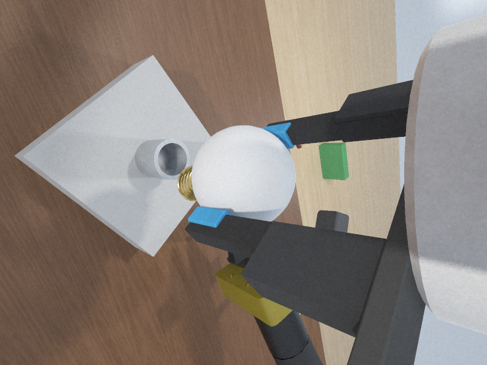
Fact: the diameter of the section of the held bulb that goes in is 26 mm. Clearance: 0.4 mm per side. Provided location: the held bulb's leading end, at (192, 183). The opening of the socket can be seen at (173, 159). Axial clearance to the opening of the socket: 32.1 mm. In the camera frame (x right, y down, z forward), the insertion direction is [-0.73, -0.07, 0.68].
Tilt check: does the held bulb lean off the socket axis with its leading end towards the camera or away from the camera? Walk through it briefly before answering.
If it were straight, the held bulb would be seen about 36° from end-on
It's seen about 28° from end-on
Its tail end leans 36 - 28 = 8° towards the camera, so its leading end points away from the camera
So: Away
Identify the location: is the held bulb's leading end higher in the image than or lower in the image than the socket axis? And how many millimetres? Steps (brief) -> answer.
Leading end at (192, 183), socket at (173, 159)
Gap along the axis ≈ 32.1 mm
Pushed straight in, it lands at (168, 180)
Its miss has a component of 21.2 px down in the image
Scale that way ≈ 1.23 px/mm
Offset = 21.2 / 1.23 = 17.2 mm
So: Lower, 17.2 mm
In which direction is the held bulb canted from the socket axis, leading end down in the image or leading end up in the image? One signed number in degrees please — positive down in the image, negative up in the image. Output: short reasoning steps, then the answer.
Leading end at (192, 183)
50 mm back along its center line: (233, 178)
If it were straight, that would be at (242, 190)
The difference has a component of 11.3 px up in the image
At about 1.68 px/mm, that's 11.3 / 1.68 = 6.7 mm
Its tail end leans asin(6.7 / 50) = 8° that way, so its leading end points down in the image
So: +8
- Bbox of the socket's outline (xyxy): [158, 143, 186, 175]
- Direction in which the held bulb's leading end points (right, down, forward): [-0.64, 0.07, 0.77]
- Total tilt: 11°
